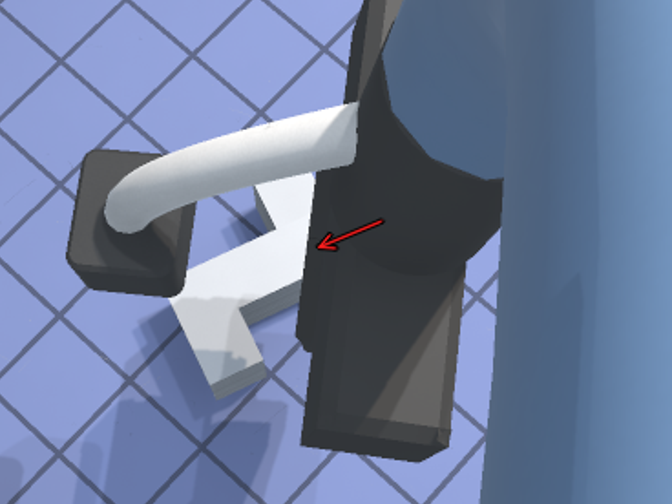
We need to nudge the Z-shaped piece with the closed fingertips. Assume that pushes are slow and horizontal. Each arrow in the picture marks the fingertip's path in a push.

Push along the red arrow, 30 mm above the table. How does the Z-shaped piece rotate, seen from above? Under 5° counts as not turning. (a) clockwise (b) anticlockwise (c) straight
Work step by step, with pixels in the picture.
The push goes from (381, 221) to (319, 247).
In the picture, it goes mostly left.
The center of mass is at (259, 279). Projected to the push's height, it's at (258, 271).
The push's line passes through the center of mass.
Pushing left, through the center of mass, slides it with almost no turn.
Answer: c
